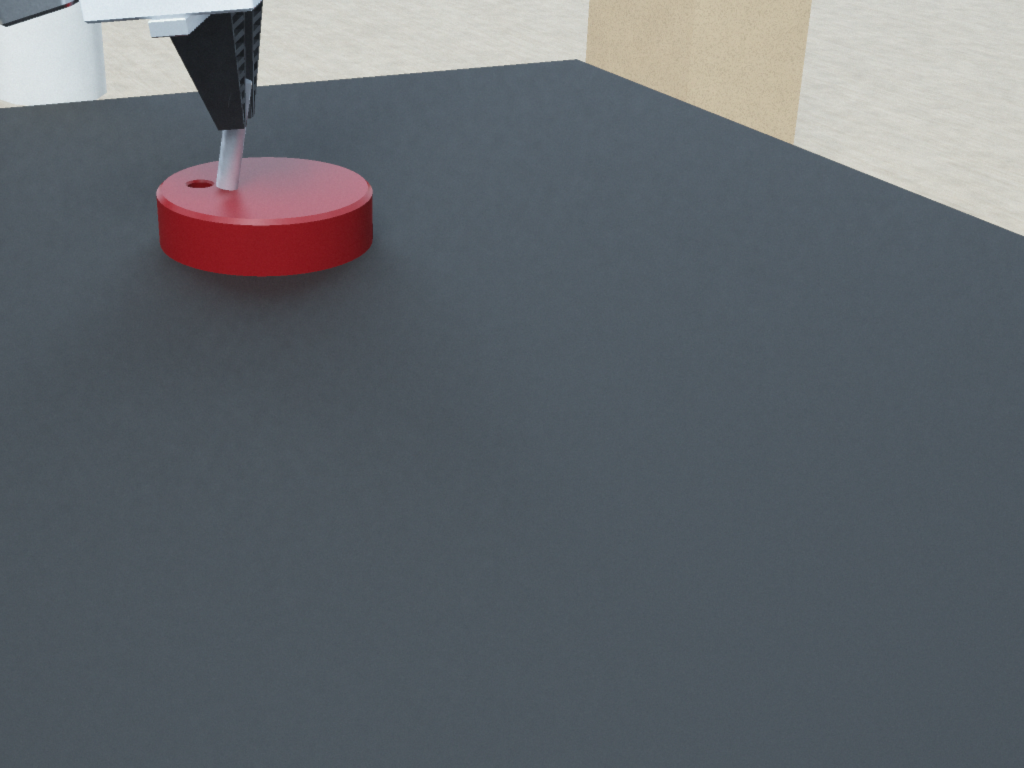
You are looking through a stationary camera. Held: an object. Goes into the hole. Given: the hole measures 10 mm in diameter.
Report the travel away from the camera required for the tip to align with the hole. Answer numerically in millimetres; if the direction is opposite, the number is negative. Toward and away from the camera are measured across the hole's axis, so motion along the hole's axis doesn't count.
7
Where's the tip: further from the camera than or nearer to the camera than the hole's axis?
nearer
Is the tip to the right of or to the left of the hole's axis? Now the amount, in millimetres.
11 mm right
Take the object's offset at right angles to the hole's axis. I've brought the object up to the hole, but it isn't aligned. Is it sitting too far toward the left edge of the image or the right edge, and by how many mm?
The right edge, 11 mm
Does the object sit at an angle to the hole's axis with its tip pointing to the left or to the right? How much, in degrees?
10 degrees left
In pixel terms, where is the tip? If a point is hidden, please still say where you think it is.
(226, 186)
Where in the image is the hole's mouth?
(199, 183)
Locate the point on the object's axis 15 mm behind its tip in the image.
(231, 151)
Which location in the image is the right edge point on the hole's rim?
(212, 183)
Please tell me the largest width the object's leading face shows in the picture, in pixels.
22
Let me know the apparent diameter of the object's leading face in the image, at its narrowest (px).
7
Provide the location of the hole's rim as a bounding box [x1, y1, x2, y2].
[187, 180, 212, 187]
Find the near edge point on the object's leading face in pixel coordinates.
(227, 190)
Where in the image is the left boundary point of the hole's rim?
(187, 184)
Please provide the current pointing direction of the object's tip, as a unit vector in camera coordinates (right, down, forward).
[-0.21, 0.90, 0.39]
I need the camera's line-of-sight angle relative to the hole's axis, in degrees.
73
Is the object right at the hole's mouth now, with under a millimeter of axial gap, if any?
yes
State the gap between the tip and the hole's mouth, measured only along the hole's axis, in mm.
1
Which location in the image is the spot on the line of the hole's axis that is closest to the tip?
(199, 181)
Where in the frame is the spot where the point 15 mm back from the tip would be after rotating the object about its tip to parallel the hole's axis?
(225, 150)
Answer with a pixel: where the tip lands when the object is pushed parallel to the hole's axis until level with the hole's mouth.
(227, 188)
